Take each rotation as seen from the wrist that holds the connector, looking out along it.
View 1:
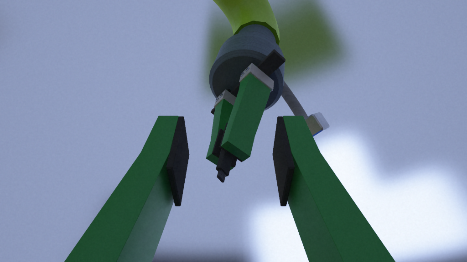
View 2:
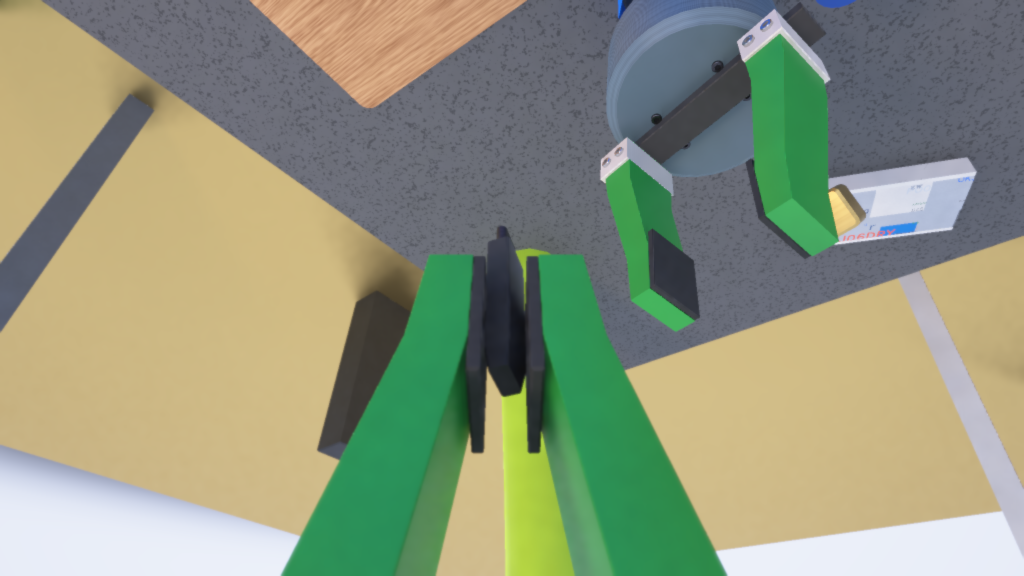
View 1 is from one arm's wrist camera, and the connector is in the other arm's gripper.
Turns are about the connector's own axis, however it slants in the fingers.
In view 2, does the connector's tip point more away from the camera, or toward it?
away
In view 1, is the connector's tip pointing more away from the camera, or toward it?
toward
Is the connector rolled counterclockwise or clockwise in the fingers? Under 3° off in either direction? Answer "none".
counterclockwise
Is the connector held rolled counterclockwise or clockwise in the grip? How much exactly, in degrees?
19° counterclockwise
